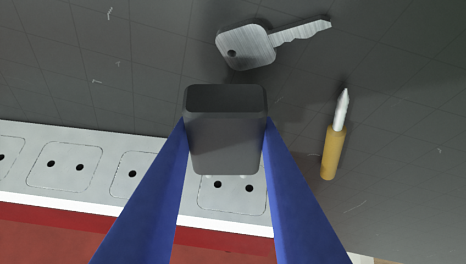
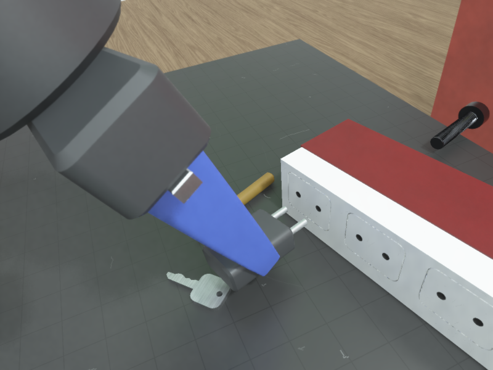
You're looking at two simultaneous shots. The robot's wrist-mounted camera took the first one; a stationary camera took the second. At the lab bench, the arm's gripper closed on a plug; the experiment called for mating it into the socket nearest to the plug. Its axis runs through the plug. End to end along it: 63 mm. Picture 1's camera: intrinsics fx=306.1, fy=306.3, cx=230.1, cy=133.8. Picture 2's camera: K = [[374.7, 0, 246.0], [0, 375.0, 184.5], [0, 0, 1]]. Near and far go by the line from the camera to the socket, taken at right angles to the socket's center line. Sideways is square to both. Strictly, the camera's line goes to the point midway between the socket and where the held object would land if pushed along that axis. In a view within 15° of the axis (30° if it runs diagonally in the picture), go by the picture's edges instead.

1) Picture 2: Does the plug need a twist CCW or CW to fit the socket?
It needs an 8° twist CW.
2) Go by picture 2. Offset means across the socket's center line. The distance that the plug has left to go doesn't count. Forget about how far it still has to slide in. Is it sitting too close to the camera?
Yes
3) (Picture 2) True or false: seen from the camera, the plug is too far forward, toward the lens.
True
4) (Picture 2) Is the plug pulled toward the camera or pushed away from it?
pulled
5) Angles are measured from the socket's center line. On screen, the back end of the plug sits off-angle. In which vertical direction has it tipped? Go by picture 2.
Down
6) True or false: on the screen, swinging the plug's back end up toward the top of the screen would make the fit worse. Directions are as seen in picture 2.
False
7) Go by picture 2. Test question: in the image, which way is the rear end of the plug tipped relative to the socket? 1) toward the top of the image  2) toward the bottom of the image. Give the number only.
2
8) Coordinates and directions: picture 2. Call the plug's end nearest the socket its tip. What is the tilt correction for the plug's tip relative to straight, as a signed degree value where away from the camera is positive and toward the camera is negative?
+3°
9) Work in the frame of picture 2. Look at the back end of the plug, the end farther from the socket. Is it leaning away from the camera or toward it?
Away
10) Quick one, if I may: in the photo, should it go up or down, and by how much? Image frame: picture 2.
Up, 2.8 mm
